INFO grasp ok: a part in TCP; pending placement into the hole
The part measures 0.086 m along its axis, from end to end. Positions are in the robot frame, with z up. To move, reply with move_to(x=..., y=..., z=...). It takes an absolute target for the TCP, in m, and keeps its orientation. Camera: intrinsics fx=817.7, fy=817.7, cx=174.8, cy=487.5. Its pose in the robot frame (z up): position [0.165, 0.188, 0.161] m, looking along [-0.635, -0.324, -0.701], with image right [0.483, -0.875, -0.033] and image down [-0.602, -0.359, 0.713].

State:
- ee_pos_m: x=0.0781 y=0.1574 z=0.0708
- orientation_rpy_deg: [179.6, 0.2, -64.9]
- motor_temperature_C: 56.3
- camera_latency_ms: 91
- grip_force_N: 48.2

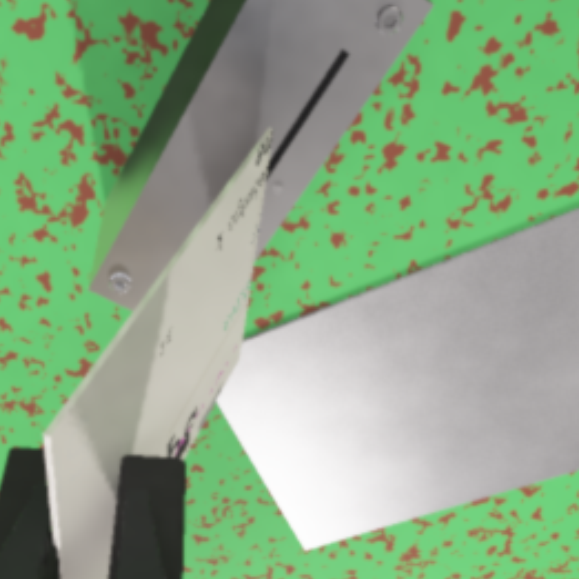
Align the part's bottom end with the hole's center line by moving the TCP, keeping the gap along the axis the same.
move_to(x=0.0900, y=0.1625, z=0.0708)
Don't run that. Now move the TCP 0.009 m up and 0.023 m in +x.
move_to(x=0.1011, y=0.1574, z=0.0798)
